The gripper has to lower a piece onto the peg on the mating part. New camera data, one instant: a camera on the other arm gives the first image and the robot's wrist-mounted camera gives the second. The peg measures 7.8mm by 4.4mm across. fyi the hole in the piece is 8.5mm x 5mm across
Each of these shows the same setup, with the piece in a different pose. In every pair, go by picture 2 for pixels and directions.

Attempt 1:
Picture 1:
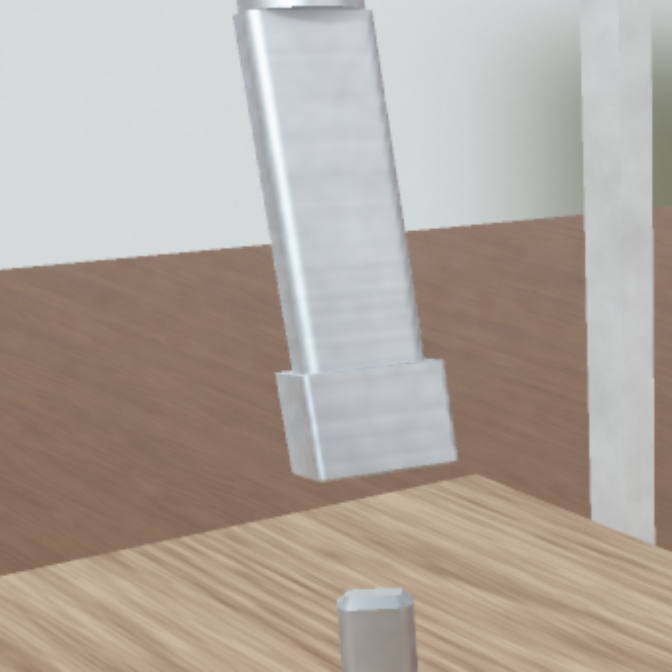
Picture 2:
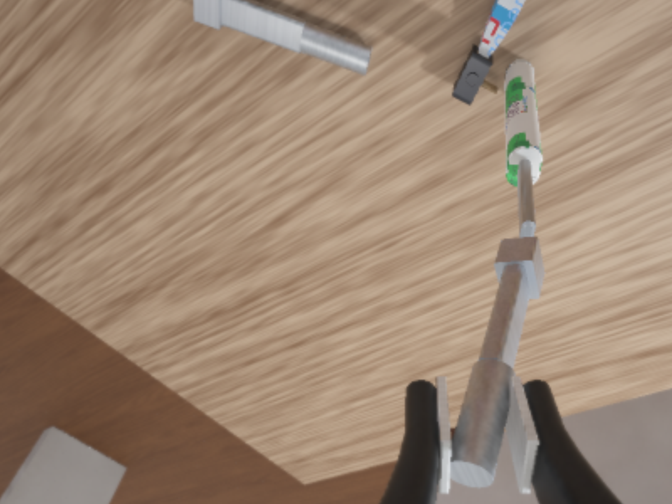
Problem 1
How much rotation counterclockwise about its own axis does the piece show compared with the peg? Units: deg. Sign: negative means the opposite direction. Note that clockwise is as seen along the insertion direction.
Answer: 18.0

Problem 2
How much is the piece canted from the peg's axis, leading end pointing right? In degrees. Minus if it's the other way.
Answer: 11.2

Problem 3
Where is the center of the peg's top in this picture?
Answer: (527, 234)

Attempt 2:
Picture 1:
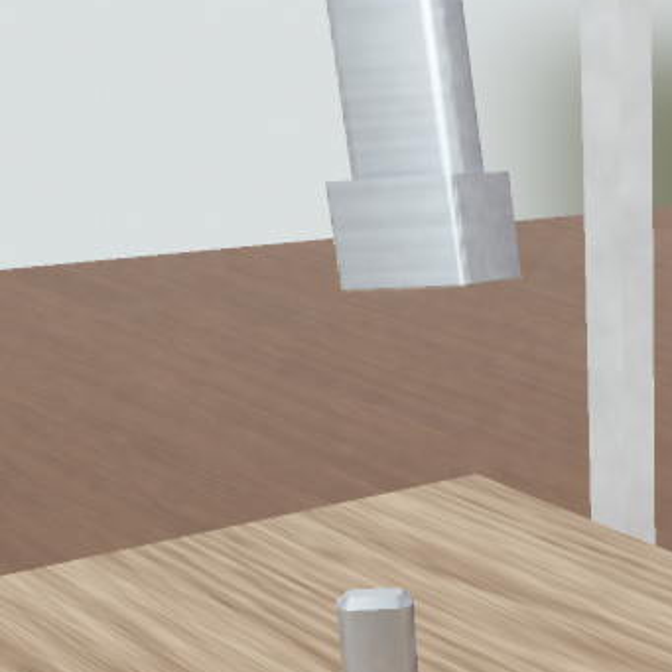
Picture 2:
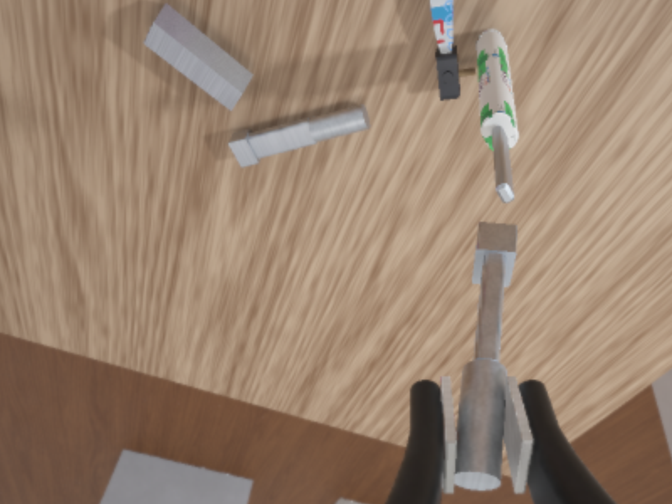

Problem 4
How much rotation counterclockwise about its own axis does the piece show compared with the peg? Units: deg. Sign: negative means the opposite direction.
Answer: -32.7

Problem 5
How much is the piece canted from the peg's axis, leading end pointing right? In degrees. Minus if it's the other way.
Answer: 6.3

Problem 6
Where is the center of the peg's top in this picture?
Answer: (505, 195)
